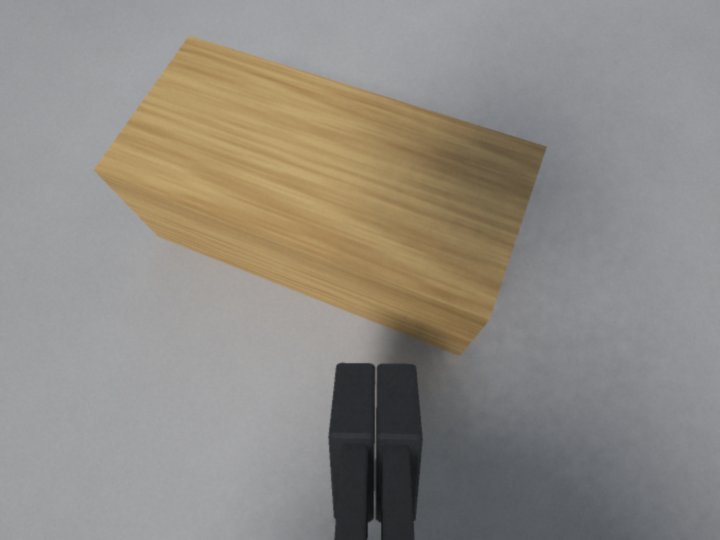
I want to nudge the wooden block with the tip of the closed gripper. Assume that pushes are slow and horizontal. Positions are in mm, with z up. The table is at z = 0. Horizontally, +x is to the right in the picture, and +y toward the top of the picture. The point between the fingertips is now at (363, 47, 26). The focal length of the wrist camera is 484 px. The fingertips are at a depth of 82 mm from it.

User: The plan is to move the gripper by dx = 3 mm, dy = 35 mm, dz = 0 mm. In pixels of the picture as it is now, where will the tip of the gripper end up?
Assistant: (387, 219)

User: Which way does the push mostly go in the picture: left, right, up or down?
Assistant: up

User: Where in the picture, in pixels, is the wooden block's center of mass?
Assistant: (326, 197)

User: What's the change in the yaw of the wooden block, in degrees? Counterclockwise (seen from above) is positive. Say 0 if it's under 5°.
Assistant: 20

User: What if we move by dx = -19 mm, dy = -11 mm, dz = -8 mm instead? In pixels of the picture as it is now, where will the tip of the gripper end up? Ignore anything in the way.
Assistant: (266, 478)

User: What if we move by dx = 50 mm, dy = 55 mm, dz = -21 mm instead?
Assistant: (577, 186)

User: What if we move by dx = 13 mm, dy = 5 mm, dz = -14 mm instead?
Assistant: (442, 386)

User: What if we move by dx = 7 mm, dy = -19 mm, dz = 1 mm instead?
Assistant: (425, 538)

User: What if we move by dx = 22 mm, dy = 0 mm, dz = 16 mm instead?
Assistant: (534, 394)
